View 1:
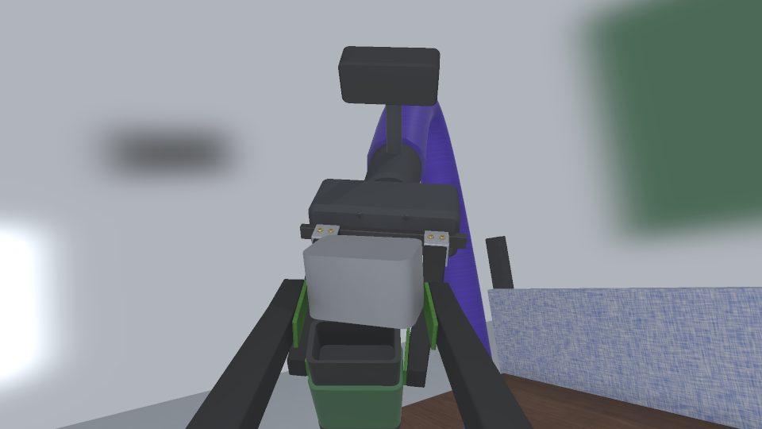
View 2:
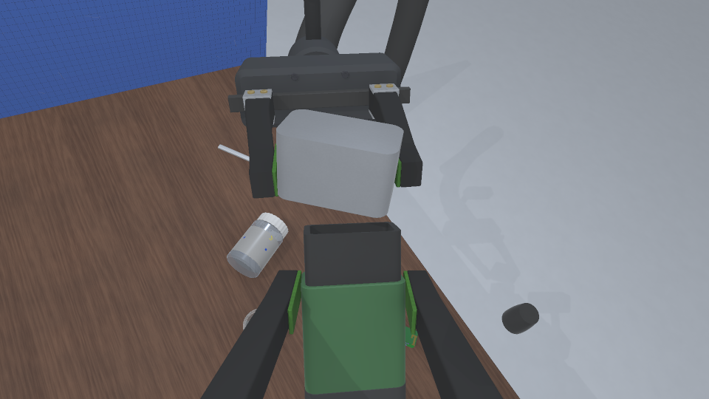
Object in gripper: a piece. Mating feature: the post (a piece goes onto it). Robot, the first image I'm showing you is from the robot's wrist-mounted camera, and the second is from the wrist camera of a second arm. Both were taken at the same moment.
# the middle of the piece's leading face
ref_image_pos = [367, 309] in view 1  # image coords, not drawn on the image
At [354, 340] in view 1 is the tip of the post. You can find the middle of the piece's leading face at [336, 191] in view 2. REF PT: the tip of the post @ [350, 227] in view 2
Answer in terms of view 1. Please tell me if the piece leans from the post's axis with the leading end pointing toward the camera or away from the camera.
toward

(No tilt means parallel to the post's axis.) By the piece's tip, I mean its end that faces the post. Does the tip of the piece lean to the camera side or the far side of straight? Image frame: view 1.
It leans to the camera side, by 28°.

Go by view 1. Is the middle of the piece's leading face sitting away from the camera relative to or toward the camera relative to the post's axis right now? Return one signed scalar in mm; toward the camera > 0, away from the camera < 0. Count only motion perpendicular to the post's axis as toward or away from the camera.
-4.6

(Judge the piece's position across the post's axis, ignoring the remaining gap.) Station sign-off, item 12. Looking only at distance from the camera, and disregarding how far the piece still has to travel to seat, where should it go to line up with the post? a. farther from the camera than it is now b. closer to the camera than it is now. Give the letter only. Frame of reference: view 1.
b

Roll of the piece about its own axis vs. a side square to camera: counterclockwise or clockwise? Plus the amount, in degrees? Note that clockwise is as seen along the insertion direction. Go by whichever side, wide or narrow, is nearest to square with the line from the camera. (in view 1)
clockwise, 22°

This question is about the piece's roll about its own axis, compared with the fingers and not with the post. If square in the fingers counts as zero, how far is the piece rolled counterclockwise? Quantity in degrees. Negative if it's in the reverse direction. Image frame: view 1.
-19

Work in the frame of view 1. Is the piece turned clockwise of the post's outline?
Yes.

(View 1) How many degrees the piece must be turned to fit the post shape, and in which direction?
17° counterclockwise

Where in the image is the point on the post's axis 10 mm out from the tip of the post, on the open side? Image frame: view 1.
[353, 328]

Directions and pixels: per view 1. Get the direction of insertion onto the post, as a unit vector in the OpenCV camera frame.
[0.00, 0.73, 0.69]

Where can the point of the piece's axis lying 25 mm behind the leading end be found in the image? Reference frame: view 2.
[341, 139]

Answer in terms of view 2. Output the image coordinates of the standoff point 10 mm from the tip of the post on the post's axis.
[350, 206]

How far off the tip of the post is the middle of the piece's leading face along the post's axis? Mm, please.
17.4 mm

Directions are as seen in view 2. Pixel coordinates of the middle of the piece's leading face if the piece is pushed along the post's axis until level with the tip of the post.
[337, 230]

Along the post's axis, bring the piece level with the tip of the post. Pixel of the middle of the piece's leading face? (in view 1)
[368, 330]

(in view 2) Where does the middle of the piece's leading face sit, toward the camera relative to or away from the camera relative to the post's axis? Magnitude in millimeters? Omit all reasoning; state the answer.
toward, 5.7 mm

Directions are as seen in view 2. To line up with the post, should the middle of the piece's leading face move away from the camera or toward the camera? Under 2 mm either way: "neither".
away

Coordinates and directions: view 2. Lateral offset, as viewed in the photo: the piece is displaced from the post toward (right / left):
Left

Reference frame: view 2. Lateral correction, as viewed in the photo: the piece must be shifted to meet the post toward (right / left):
Right
